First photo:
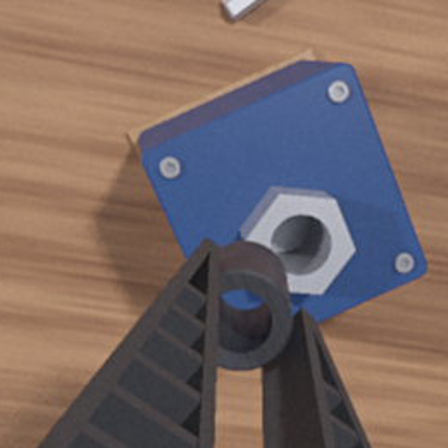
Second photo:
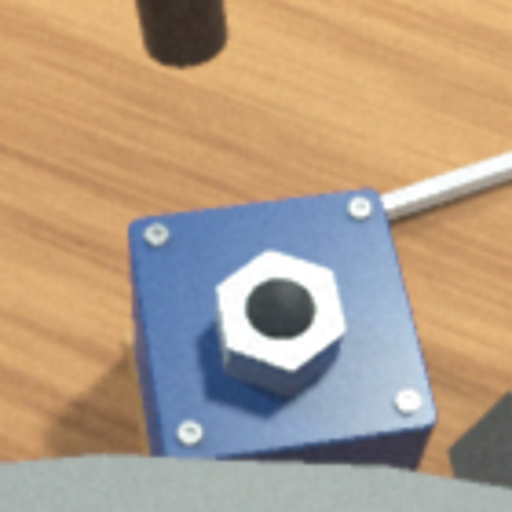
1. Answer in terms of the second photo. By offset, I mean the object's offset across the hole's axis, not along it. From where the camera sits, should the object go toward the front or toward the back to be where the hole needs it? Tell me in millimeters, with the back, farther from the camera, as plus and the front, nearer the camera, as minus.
-11.2 mm
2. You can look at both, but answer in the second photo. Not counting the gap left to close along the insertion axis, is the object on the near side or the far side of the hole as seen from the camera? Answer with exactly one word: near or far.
far
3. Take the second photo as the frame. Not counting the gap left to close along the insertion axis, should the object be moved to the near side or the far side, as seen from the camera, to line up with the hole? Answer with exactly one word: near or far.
near
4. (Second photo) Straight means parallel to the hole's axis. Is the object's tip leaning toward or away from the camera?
It's leaning toward the camera.
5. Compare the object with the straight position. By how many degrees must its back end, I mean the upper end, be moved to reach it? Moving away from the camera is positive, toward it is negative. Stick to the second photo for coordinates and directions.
-4.9°
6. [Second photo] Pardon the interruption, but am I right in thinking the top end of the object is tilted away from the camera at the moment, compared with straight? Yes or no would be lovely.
Yes
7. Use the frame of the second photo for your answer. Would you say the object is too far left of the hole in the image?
Yes
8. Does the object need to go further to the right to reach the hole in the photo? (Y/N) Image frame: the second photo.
Y
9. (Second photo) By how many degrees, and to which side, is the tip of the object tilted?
7.5° to the right
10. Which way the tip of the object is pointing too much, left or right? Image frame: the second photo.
It points too much to the right.
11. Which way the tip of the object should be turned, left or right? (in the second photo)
It should be turned to the left.
